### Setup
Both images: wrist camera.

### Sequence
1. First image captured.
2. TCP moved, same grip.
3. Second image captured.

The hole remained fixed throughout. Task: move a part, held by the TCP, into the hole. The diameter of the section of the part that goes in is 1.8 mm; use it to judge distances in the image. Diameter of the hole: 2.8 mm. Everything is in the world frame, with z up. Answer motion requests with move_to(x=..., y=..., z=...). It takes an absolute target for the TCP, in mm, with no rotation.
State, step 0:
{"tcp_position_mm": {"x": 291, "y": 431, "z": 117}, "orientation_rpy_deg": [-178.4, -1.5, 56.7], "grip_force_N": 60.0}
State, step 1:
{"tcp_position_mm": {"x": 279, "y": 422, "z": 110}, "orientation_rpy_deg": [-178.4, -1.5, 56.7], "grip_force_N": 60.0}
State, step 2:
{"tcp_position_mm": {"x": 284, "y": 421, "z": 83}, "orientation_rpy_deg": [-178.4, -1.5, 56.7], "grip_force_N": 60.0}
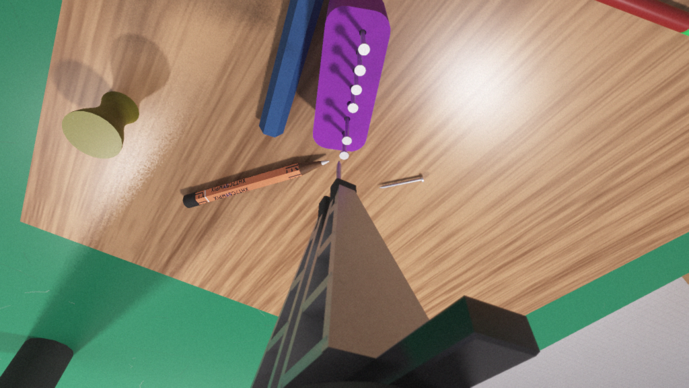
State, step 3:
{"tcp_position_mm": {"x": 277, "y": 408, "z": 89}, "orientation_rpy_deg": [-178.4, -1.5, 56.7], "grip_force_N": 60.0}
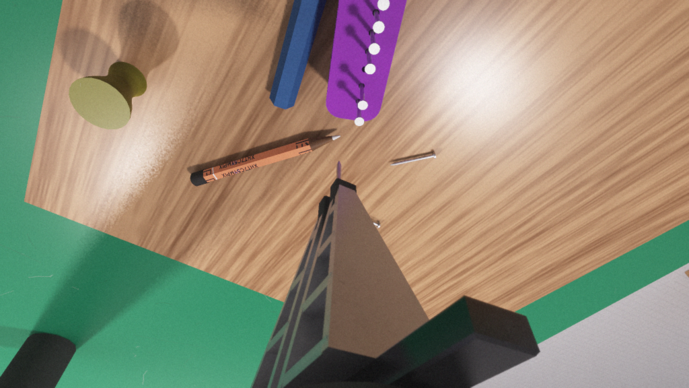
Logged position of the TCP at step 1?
{"x": 279, "y": 422, "z": 110}

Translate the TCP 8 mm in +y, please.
move_to(x=277, y=416, z=89)
